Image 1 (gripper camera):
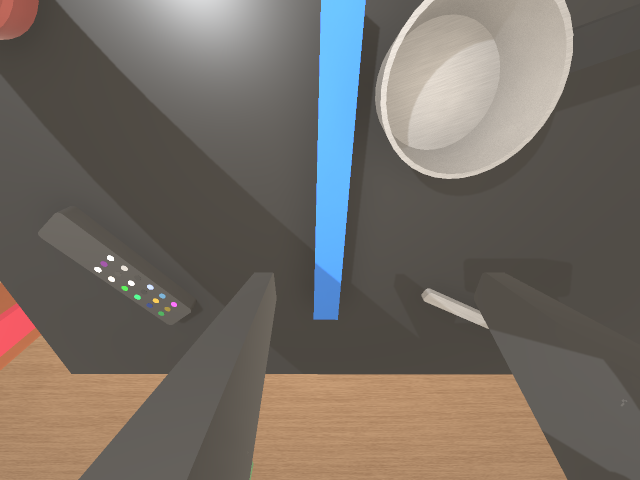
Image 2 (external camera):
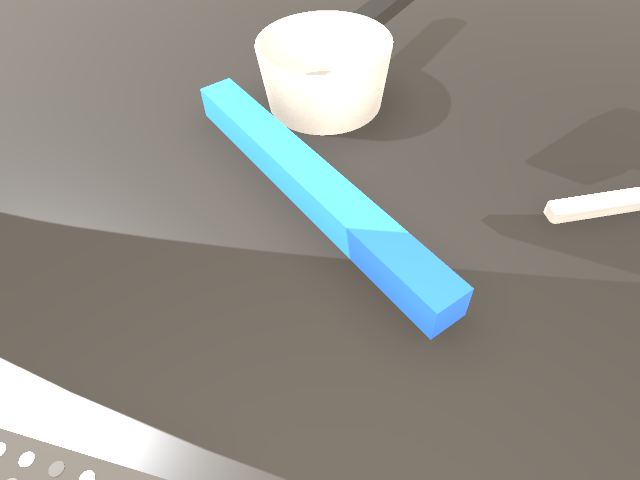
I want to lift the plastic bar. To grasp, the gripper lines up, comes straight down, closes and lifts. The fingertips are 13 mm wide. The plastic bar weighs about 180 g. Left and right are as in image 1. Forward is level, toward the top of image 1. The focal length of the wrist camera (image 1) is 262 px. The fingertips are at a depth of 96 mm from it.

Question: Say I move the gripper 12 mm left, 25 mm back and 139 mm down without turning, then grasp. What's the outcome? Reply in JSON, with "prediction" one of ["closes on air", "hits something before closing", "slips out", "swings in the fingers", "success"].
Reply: {"prediction": "closes on air"}

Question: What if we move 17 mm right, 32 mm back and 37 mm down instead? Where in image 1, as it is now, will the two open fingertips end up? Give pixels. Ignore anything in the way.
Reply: [321, 287] and [456, 287]
